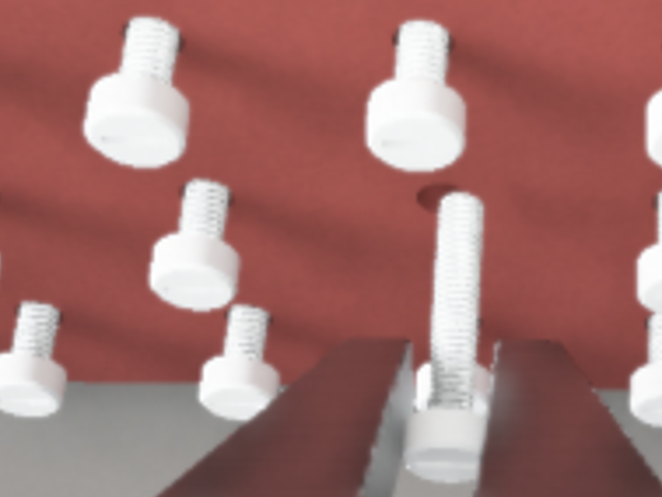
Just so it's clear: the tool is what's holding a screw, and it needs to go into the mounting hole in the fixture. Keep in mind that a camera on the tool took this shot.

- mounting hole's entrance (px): (442, 199)
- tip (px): (461, 205)
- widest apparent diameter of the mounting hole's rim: 53 px
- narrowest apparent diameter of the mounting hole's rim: 31 px
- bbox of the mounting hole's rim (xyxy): [416, 183, 469, 214]
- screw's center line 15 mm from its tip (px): (453, 350)
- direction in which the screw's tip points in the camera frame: [0.02, -0.89, 0.45]
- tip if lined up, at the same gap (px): (441, 225)
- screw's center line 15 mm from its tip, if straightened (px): (453, 349)
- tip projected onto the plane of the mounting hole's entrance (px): (463, 178)
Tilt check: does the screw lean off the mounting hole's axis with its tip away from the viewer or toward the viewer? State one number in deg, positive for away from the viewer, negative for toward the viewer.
-1
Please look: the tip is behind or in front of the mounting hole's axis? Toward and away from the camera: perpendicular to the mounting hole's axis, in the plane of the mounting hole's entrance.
in front
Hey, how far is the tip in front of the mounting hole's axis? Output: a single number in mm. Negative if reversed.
4
